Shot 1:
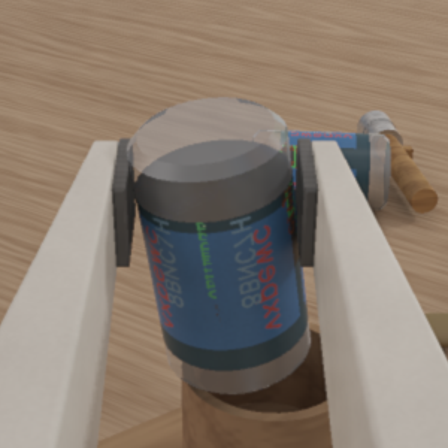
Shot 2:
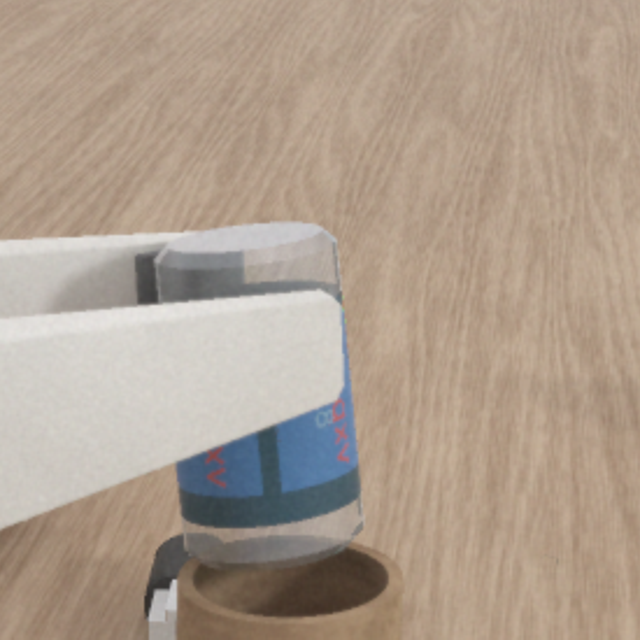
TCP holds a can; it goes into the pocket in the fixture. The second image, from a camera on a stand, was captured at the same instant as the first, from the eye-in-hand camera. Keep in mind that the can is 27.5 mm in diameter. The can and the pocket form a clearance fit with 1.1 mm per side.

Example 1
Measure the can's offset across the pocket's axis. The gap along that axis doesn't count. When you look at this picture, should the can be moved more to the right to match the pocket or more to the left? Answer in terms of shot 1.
right
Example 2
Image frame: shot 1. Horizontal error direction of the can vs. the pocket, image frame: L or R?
L
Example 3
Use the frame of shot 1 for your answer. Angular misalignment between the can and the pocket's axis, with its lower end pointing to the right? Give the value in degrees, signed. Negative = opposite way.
8
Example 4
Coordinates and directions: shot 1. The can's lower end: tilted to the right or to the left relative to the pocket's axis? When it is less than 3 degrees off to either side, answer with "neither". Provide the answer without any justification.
Right
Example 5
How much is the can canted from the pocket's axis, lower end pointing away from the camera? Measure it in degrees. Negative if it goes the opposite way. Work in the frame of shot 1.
5
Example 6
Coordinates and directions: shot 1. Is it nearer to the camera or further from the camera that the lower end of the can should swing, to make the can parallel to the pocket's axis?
Nearer
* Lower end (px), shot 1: [239, 351]
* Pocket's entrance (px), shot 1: [270, 364]
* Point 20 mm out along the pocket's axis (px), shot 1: [273, 275]
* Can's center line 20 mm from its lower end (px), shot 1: [226, 266]
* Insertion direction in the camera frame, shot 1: [-0.01, 0.89, 0.46]
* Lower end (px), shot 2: [276, 546]
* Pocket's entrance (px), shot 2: [291, 577]
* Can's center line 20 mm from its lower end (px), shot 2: [263, 419]
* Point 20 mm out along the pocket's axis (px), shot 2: [295, 452]
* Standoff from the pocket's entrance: 2.7 mm
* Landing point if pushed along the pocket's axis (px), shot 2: [275, 563]
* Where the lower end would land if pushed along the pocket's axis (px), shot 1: [239, 363]
